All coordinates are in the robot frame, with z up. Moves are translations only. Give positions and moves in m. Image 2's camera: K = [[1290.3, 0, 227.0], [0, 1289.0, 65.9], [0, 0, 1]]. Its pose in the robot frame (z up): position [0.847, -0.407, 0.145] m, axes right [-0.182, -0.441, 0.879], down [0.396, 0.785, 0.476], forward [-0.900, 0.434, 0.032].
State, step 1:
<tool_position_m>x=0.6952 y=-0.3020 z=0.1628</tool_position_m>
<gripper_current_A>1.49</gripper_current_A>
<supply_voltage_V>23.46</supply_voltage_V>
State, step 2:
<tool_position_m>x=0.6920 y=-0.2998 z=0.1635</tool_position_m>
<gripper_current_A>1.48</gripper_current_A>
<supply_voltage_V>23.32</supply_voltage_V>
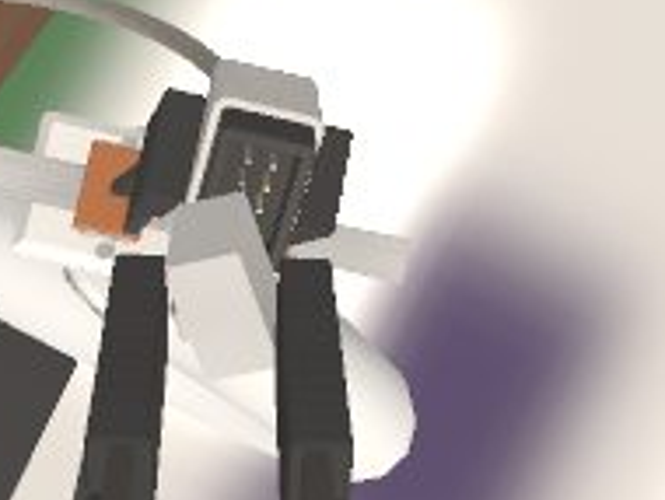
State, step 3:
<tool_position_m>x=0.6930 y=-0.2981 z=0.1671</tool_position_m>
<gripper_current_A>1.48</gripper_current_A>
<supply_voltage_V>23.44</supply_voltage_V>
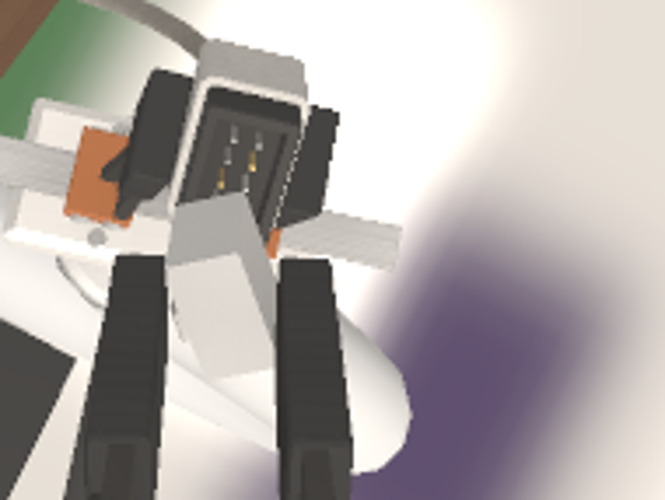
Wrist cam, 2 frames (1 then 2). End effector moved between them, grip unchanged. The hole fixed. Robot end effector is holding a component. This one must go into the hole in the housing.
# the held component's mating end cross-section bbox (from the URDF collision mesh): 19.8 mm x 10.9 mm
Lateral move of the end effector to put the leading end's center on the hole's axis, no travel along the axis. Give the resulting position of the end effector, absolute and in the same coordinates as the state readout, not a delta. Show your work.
Now at x=0.6930 y=-0.2981 z=0.1671
Move by x=-0.0002 y=-0.0039 z=-0.0007
x: 0.6930 - 0.0002 = 0.6928
y: -0.2981 - 0.0039 = -0.3020
z: 0.1671 - 0.0007 = 0.1664
Final answer: x=0.6928 y=-0.3020 z=0.1664

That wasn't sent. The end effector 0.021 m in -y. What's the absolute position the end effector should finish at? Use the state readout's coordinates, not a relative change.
x=0.6930 y=-0.3191 z=0.1671
